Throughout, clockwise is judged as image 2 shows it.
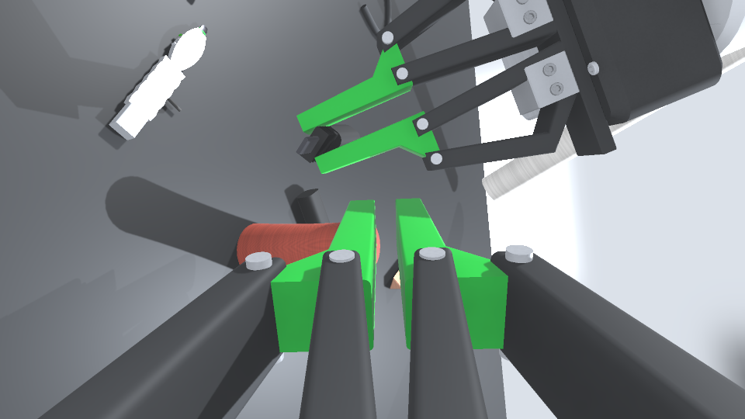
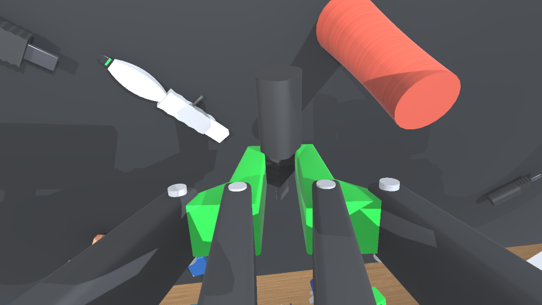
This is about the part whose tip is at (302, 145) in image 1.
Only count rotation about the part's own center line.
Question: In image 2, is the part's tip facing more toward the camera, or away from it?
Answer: away

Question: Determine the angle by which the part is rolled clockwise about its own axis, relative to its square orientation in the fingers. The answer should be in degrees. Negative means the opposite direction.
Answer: 30.4
